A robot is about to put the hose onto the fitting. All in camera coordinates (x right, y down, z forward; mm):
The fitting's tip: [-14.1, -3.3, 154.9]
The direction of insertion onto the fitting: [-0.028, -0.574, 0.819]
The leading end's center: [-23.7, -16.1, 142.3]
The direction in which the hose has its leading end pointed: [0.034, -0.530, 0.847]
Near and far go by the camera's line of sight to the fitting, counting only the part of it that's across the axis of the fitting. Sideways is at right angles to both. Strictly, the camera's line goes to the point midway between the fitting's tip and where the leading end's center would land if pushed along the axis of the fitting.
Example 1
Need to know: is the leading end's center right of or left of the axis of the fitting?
Left

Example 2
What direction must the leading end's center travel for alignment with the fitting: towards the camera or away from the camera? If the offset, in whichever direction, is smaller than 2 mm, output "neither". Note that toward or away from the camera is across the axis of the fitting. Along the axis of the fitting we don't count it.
Away

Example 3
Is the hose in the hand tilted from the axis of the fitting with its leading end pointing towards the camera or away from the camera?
Away
